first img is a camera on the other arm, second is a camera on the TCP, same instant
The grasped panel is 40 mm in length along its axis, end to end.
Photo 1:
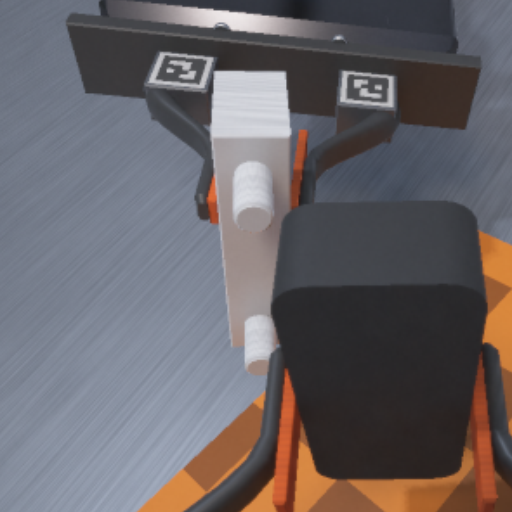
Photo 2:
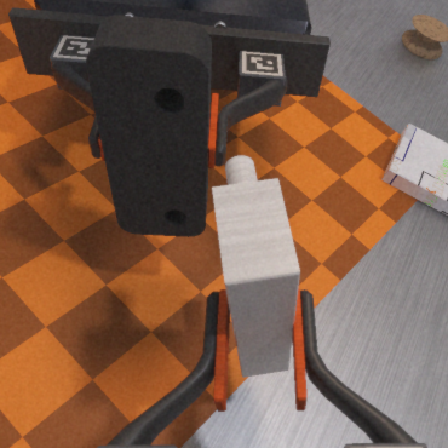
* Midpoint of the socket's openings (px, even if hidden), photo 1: [358, 336]

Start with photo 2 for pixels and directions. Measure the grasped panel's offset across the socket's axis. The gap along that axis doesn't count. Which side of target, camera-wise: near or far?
Far.
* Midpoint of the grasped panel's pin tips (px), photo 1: [257, 302]
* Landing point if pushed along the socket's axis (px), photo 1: [250, 354]
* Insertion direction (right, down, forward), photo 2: [-0.01, -0.78, 0.63]
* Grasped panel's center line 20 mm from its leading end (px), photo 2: [253, 272]

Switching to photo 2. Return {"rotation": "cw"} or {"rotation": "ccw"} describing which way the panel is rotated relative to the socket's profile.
{"rotation": "ccw"}
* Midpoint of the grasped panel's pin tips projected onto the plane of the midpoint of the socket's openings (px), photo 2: [243, 186]
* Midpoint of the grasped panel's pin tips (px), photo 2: [243, 216]
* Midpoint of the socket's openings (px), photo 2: [172, 167]
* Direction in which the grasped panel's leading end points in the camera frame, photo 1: [0.16, 0.70, -0.69]
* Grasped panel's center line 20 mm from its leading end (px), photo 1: [256, 239]
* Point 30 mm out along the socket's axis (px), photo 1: [361, 222]

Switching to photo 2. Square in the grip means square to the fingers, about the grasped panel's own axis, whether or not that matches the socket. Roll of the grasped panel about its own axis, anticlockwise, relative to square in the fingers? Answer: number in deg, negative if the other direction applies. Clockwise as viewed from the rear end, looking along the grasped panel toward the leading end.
0
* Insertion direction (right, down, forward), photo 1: [0.01, 0.78, -0.63]

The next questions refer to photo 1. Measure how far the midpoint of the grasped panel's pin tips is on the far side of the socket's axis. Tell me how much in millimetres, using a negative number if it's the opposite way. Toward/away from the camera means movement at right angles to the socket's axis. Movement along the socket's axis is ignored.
9.9

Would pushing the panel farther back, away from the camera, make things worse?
Yes
